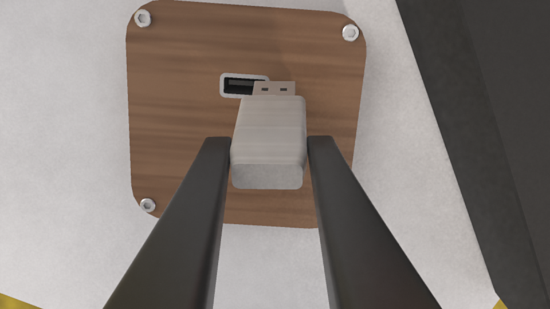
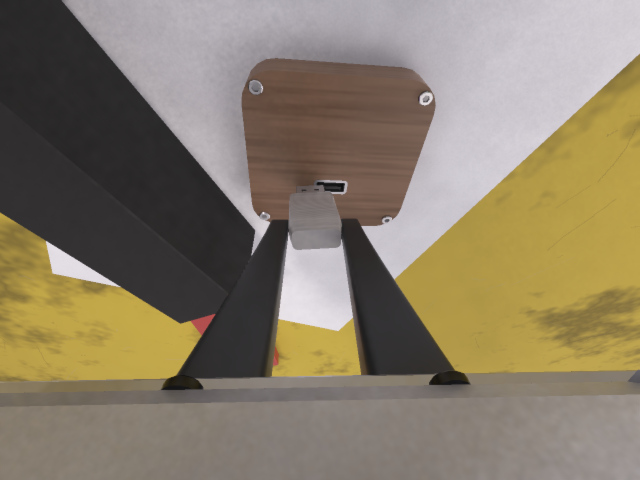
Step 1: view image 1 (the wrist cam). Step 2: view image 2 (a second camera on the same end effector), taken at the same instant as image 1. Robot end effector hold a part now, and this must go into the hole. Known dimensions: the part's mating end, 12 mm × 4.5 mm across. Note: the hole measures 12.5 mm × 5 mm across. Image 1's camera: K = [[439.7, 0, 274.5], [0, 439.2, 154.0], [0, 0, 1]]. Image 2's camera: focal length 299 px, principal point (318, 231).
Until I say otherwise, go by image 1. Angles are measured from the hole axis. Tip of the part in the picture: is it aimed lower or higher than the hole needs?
higher
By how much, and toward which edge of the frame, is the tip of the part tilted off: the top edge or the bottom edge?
16° toward the top edge
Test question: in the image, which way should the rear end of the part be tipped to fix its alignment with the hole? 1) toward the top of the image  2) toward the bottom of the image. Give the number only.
1
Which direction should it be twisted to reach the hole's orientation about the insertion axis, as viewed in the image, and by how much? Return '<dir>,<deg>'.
clockwise,4
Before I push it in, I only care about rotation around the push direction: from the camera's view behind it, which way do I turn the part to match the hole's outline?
Clockwise
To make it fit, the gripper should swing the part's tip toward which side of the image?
Left
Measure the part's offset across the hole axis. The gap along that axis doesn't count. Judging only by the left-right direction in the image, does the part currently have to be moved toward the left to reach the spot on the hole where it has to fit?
Yes
